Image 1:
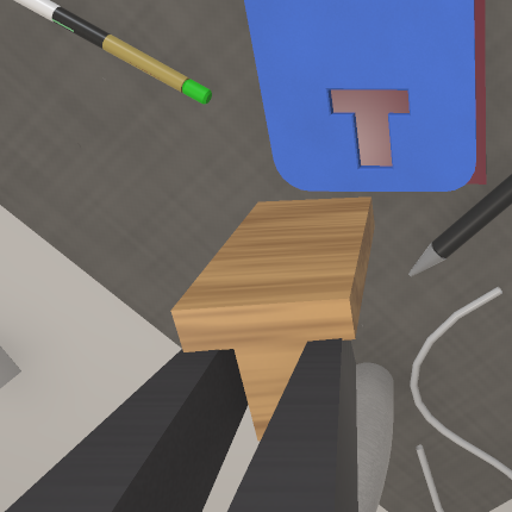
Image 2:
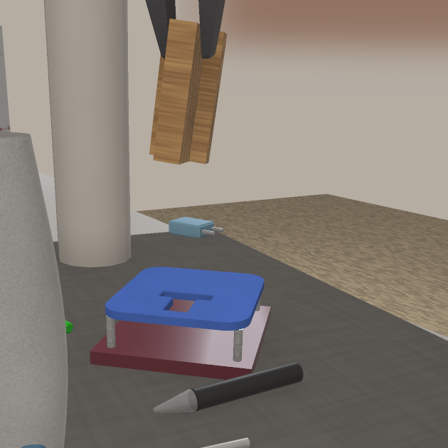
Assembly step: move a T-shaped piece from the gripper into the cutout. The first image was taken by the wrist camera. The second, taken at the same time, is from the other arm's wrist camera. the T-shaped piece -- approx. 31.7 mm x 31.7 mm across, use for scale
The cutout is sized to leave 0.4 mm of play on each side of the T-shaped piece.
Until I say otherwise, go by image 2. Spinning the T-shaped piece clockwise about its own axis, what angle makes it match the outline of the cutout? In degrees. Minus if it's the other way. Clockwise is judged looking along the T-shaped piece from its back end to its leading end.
1

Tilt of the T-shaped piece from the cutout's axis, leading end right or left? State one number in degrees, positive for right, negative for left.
-7
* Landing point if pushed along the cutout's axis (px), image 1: [374, 171]
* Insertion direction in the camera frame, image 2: [-0.03, 0.95, 0.30]
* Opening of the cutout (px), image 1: [371, 130]
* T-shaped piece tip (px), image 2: [173, 160]
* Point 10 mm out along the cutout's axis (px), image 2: [182, 285]
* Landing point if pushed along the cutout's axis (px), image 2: [173, 311]

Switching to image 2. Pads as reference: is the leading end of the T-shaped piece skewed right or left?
Left
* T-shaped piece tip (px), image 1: [323, 250]
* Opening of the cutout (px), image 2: [181, 301]

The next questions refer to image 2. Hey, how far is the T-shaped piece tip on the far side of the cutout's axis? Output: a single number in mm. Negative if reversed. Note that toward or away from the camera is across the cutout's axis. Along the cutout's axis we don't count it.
-17

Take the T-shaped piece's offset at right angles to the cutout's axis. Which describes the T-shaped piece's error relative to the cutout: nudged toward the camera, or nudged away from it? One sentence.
It's nudged toward the camera.
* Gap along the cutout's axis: 86 mm
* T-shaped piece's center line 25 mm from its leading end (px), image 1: [310, 285]
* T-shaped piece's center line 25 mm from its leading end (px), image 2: [180, 111]

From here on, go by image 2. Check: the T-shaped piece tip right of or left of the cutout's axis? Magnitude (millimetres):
5 mm left
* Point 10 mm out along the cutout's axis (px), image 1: [367, 136]
